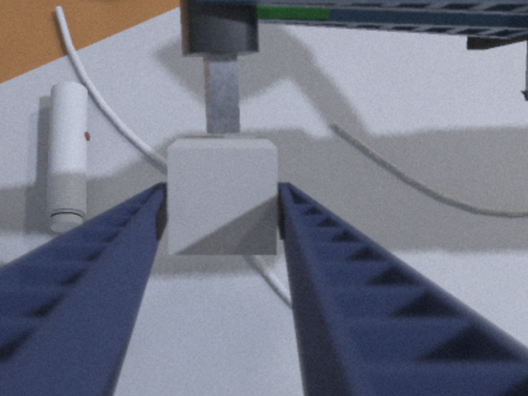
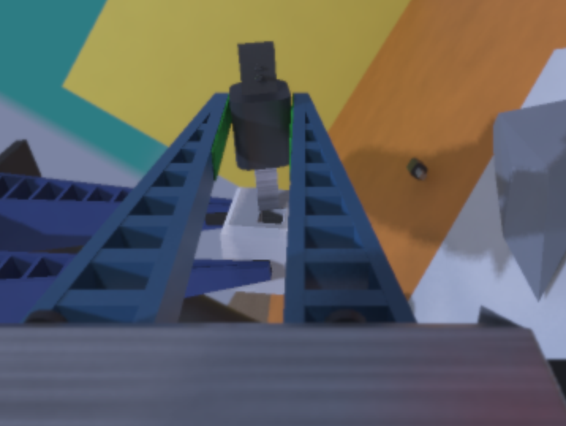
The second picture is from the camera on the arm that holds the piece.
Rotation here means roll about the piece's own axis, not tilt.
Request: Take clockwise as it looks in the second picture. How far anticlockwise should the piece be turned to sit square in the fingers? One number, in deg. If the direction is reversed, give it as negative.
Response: -9
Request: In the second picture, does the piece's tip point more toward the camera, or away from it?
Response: away
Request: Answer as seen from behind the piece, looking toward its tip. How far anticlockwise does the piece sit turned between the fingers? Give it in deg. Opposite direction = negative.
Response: 9
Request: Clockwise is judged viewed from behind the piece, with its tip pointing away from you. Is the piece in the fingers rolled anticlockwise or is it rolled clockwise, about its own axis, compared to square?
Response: anticlockwise
